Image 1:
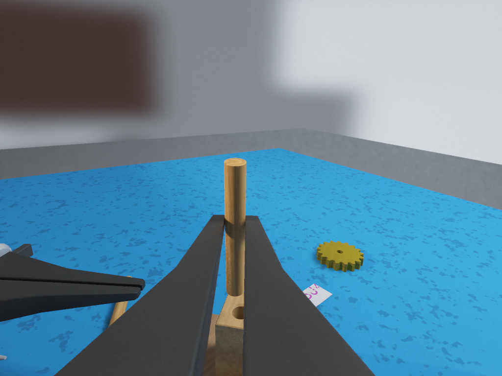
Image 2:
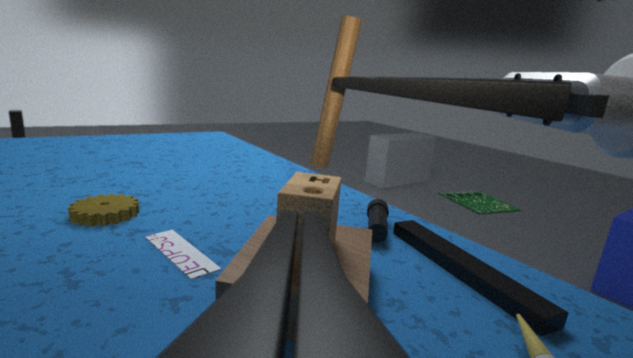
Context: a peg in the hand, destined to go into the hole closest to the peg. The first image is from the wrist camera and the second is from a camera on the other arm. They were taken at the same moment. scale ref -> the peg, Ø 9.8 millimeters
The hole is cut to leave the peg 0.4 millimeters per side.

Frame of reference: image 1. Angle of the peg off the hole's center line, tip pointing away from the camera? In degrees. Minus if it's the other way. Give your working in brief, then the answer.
Tip at (235, 289)
50 mm back along its center line: (235, 210)
If it were straight, that would be at (236, 204)
The difference has a component of 5.3 px toward the camera
At about 0.8 px/mm, that's 5.3 / 0.8 = 6.6 mm
Its top leans asin(6.6 / 50) = 8° that way, so its tip points away from the camera
Answer: 8
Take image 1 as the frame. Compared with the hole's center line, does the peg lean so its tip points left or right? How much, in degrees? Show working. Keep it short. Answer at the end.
Tip at (235, 289)
50 mm back along its center line: (235, 210)
If it were straight, that would be at (236, 204)
The difference has a component of 1.2 px left
At about 2.08 px/mm, that's 1.2 / 2.08 = 0.6 mm
Its top leans asin(0.6 / 50) = 1° that way, so its tip points right
Answer: Right, 1°
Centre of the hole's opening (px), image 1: (241, 311)
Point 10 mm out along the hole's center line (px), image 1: (241, 296)
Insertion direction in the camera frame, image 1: [-0.03, 0.95, 0.32]
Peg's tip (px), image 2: (318, 164)
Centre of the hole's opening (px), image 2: (313, 190)
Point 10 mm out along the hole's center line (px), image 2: (314, 173)
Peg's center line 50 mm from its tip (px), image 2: (340, 70)
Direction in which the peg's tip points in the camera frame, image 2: [-0.21, 0.94, 0.27]
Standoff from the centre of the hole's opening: 15.8 mm
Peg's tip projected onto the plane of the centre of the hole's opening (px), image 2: (316, 192)
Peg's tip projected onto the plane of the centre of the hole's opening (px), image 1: (234, 313)
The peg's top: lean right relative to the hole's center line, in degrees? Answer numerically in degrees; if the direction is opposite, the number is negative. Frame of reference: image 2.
8
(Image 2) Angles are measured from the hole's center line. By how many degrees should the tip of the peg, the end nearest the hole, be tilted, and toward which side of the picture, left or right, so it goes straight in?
8° to the right
